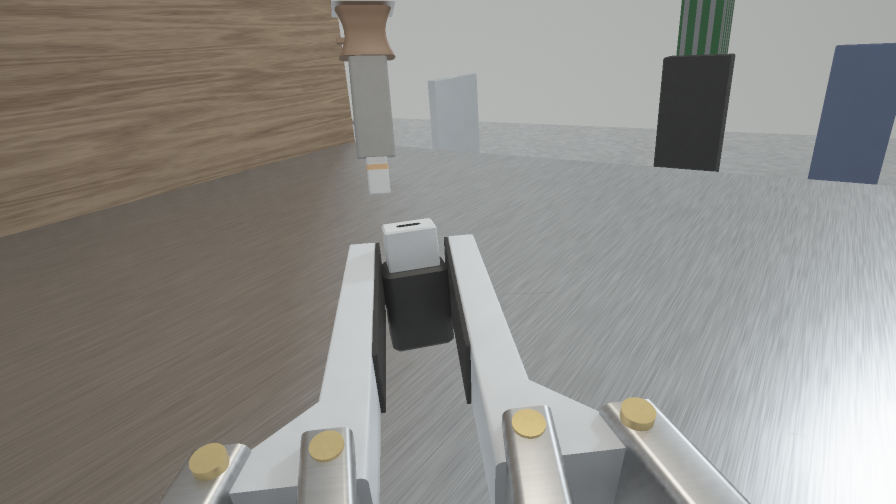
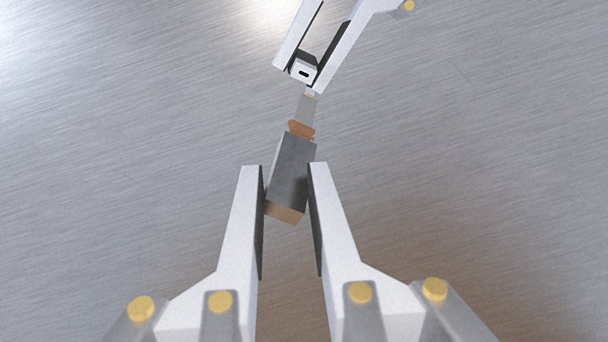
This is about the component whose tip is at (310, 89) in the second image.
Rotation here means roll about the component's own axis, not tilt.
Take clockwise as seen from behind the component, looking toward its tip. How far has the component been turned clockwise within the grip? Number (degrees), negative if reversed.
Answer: 23.4
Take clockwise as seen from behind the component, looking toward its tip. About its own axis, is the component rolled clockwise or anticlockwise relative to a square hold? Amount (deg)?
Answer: clockwise, 23.4°
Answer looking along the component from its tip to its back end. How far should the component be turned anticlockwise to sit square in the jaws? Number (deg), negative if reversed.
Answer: -23.4
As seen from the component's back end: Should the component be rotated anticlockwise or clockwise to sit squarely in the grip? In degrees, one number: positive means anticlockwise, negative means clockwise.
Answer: 23.4
